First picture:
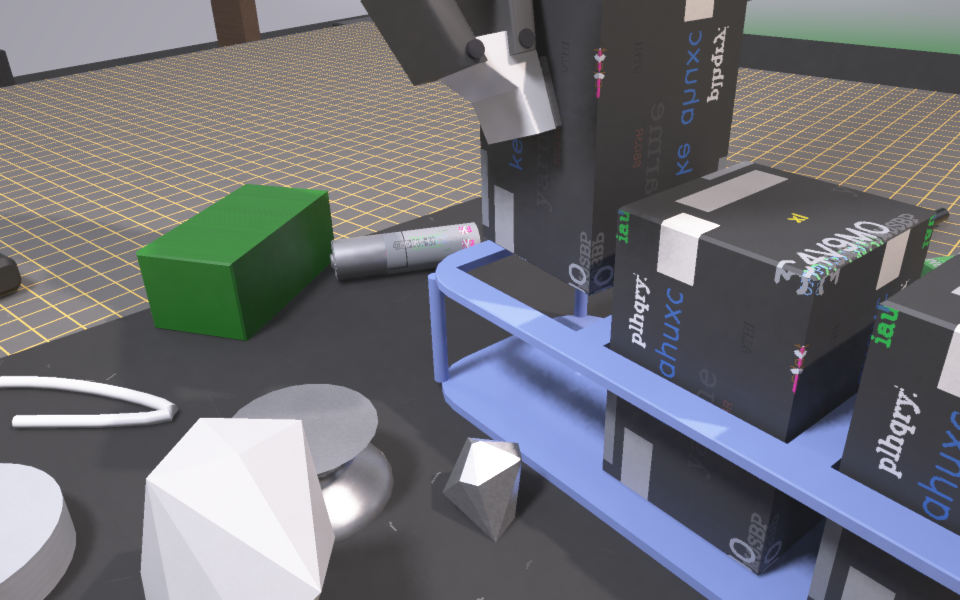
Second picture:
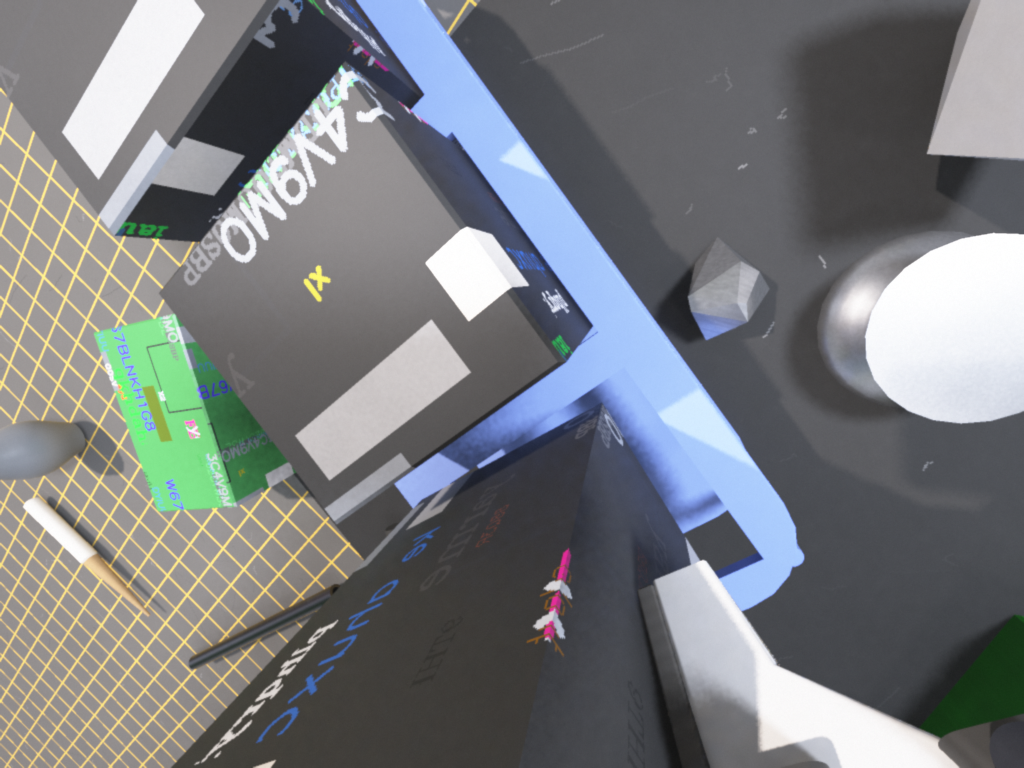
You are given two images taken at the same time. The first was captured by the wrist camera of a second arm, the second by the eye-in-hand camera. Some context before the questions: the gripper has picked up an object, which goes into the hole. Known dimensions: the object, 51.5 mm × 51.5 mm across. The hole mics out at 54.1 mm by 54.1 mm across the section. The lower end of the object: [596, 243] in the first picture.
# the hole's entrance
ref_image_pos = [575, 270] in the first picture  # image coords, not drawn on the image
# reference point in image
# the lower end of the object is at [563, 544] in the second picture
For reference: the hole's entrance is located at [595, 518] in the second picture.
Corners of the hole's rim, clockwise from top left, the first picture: [455, 267], [575, 223], [699, 272], [576, 331]
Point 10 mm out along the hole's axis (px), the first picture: [576, 240]
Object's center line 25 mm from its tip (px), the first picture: [599, 167]
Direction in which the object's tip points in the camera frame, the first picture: [0.03, 0.88, 0.47]
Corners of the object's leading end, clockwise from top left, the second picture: [427, 499], [600, 406], [718, 595], [532, 659]
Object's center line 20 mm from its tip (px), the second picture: [548, 602]
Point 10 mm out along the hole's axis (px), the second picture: [591, 541]
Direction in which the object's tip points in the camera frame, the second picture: [0.25, -0.23, 0.94]
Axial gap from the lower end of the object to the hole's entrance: 7 mm
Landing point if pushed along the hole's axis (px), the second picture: [567, 528]
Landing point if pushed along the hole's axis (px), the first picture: [595, 264]

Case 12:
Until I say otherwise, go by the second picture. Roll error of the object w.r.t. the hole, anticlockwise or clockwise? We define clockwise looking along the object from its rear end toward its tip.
Clockwise

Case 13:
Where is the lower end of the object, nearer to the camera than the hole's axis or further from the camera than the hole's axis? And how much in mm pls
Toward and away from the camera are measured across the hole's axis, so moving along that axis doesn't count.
5 mm further

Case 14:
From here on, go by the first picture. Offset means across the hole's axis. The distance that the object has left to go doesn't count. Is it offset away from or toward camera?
Away
